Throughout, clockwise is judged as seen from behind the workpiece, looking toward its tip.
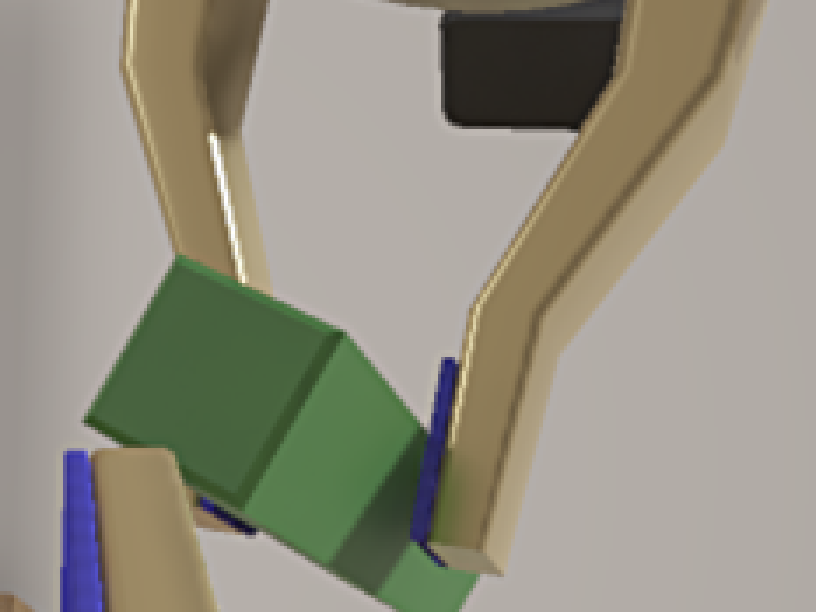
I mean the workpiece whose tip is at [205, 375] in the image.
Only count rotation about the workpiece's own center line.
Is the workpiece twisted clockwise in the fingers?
No
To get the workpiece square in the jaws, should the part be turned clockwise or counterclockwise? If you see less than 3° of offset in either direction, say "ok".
Clockwise
